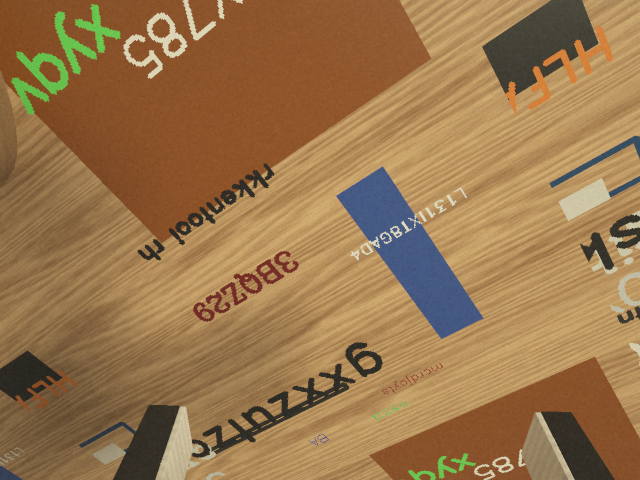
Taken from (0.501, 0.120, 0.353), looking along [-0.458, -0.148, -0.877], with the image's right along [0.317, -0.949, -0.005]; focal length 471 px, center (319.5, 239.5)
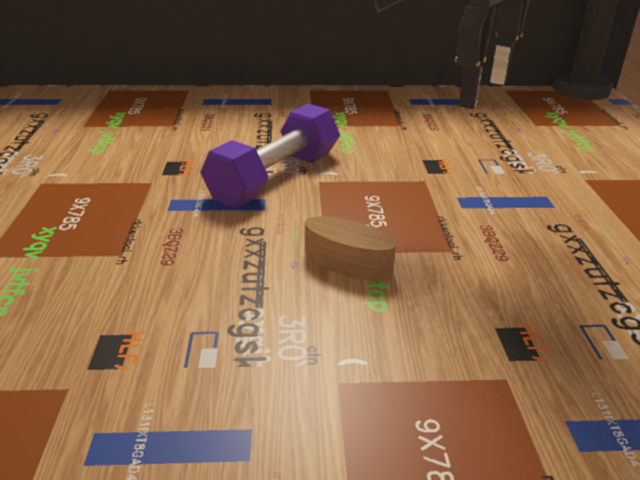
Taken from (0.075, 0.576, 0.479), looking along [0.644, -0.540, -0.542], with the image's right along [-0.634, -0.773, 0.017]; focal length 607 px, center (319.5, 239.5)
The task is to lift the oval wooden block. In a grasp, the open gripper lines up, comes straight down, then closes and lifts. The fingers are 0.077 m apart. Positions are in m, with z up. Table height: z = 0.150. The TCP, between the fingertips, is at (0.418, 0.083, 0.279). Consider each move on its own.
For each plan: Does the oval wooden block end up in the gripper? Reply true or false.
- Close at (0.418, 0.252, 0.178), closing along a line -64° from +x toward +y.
true
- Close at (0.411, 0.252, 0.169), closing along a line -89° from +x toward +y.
true
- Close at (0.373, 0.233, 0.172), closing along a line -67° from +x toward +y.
false
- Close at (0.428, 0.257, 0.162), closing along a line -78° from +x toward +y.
true
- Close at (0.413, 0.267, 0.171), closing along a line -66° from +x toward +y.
true
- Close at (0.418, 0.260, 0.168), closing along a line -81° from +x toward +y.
true
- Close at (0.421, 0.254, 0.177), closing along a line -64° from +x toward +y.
true
